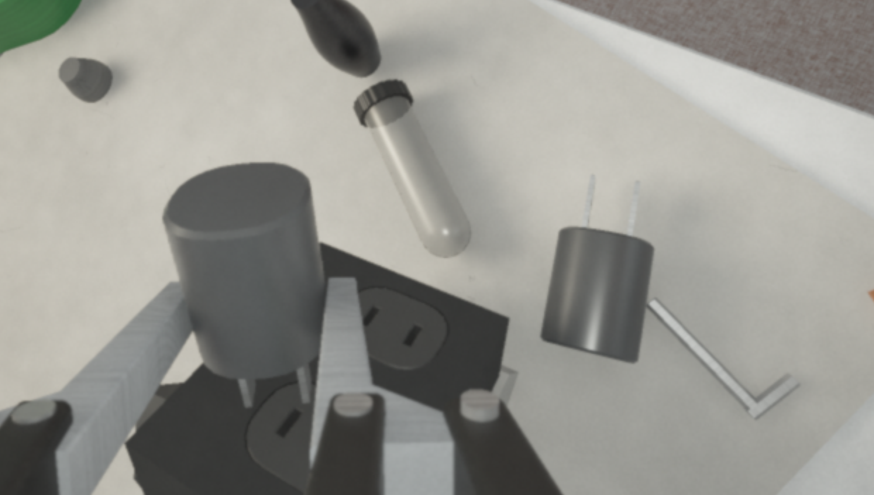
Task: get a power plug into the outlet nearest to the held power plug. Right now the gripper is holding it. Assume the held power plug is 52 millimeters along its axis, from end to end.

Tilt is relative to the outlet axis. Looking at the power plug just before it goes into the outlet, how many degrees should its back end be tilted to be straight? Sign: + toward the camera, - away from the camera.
+7°

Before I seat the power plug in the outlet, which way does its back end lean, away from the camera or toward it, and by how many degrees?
Away from the camera, by 7 degrees.

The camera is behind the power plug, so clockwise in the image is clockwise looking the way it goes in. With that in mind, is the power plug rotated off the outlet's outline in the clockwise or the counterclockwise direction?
It's rotated off in the counterclockwise direction.

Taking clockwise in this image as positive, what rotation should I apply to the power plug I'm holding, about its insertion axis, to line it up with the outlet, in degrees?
+32°

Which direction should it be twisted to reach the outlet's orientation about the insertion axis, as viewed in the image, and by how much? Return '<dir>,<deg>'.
clockwise,32

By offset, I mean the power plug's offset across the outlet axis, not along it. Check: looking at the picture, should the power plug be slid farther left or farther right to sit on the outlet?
Farther right

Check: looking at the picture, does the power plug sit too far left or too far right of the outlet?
Too far left

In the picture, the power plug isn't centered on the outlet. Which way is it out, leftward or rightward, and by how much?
Leftward, 6 mm

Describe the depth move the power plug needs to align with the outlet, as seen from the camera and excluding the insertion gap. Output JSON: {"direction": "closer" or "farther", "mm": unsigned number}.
{"direction": "closer", "mm": 7}

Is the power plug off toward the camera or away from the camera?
away from the camera

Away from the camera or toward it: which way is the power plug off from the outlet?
away

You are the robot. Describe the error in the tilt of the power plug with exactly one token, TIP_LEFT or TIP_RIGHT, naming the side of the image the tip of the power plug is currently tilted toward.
TIP_RIGHT

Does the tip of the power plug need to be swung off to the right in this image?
No.
